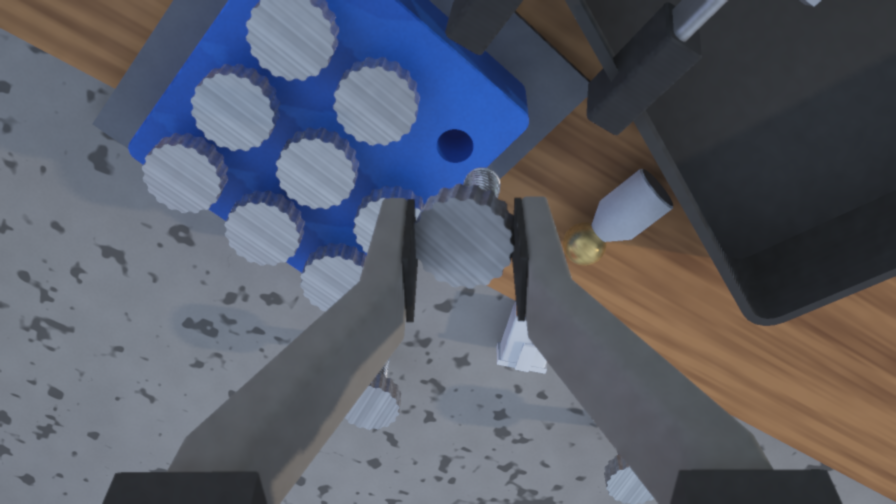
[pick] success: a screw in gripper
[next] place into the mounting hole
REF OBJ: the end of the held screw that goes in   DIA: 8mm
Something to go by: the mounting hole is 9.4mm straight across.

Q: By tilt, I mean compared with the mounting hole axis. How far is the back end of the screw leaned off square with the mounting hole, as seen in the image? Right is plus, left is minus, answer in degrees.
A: -8°

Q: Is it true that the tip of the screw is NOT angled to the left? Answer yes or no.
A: yes

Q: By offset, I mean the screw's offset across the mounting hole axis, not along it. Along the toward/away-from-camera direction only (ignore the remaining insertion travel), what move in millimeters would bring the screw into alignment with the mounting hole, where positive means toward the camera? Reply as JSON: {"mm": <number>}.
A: {"mm": -5}

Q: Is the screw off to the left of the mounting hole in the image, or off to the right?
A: It's off to the right.

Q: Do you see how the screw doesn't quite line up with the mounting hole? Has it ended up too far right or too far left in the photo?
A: It's ended up too far right.

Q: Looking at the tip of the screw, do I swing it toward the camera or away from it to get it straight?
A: Toward

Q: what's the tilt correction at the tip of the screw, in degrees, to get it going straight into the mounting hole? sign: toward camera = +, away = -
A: +4°

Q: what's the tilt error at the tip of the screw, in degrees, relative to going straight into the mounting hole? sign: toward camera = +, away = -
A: -4°
